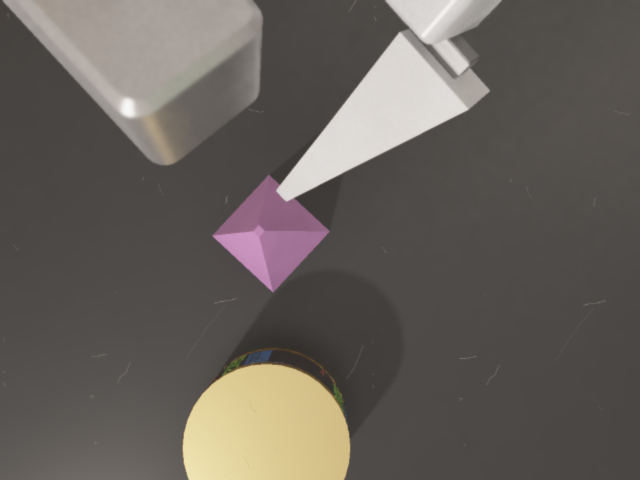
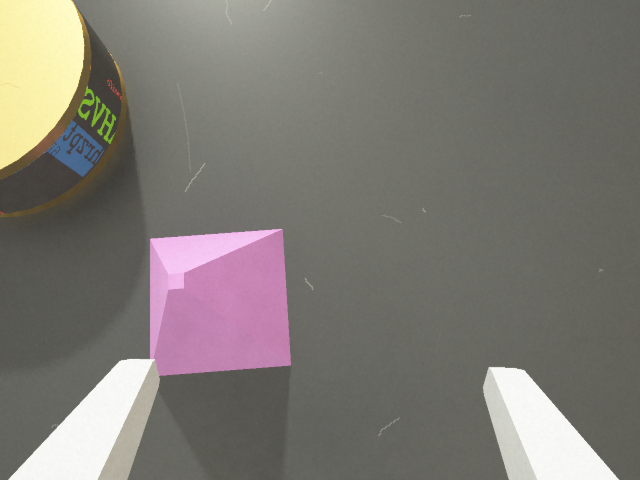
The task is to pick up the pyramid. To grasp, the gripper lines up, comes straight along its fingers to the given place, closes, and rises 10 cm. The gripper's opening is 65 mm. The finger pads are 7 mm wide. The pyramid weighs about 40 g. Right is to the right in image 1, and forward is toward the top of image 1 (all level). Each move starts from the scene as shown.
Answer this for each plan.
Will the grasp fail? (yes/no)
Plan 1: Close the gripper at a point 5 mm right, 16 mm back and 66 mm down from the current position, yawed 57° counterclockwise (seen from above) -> yes
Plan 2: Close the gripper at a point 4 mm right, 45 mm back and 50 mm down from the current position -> no
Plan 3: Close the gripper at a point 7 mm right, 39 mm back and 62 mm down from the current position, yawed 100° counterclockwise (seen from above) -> no
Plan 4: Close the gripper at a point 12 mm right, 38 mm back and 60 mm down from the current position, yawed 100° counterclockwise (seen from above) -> no
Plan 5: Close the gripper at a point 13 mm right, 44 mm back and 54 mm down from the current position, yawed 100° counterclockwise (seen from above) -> no
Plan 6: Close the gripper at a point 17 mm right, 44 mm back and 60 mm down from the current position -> no
